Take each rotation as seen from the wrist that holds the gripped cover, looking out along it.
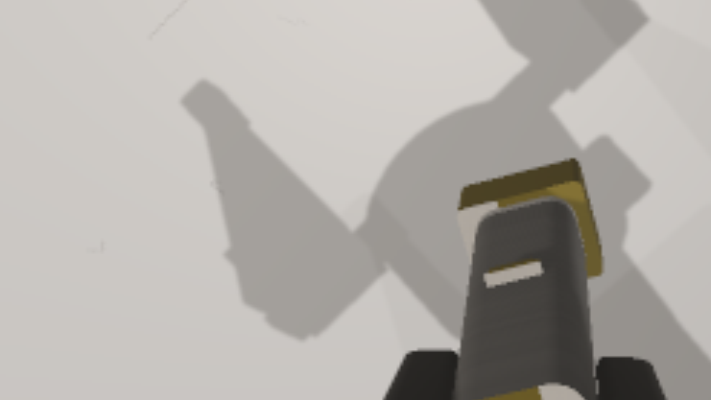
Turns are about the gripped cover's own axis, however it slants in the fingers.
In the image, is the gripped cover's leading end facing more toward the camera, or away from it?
away
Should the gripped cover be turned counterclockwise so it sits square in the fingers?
no
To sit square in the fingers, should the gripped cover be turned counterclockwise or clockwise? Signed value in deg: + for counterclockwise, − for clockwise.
-16.8
